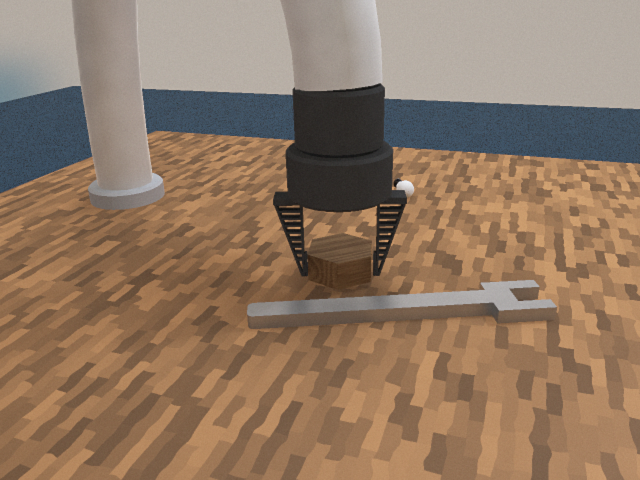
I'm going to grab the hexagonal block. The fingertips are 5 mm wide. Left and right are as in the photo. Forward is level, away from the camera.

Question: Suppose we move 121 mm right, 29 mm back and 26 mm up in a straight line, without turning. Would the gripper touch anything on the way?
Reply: Yes
